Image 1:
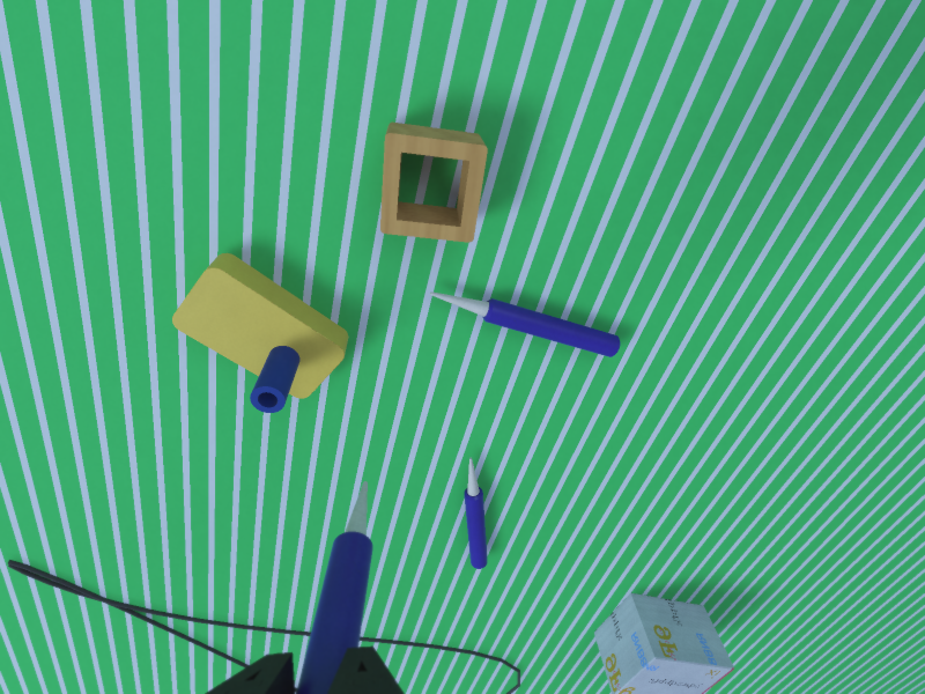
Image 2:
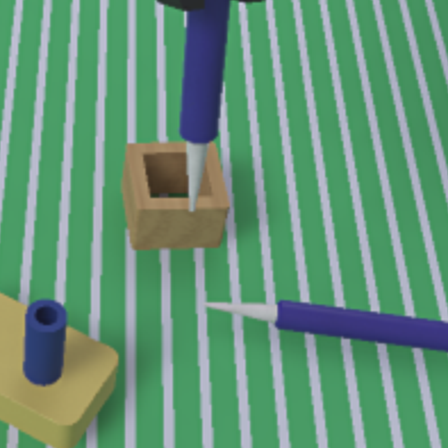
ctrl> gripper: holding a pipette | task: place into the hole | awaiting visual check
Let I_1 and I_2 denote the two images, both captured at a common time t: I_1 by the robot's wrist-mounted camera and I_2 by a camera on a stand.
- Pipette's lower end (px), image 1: [365, 482]
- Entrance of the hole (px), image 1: [267, 400]
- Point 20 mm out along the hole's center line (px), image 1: [249, 445]
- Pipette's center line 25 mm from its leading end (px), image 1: [350, 558]
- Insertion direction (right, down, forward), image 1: [-0.08, -0.54, 0.84]
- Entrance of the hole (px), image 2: [46, 315]
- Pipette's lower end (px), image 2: [192, 210]
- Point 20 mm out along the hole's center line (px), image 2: [49, 263]
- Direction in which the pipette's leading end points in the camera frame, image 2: [-0.01, 0.77, 0.64]
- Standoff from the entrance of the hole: 34.1 mm
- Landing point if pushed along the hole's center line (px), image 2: [174, 302]
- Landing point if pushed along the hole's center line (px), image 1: [374, 399]

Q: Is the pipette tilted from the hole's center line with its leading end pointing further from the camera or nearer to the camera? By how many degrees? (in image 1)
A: 8.5° further

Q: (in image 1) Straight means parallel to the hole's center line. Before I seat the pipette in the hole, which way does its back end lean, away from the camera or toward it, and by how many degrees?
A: Toward the camera, by 8.5 degrees.

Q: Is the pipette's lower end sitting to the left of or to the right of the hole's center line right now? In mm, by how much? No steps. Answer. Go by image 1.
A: 31.2 mm right

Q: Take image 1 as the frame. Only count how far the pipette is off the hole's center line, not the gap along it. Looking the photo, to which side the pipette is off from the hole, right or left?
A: Right

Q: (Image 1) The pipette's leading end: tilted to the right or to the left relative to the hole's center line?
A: Right

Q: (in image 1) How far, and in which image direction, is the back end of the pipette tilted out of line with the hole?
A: 4.3° to the left

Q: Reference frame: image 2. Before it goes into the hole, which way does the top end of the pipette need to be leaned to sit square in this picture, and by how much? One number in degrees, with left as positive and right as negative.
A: -4.4°

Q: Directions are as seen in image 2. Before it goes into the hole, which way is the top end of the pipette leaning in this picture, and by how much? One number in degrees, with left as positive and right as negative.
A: 4.4°

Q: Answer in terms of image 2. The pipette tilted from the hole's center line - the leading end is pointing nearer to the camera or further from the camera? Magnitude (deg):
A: 8.4° nearer

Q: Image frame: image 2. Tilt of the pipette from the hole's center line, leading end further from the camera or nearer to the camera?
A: Nearer

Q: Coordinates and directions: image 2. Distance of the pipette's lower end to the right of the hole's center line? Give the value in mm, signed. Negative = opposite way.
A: 31.1
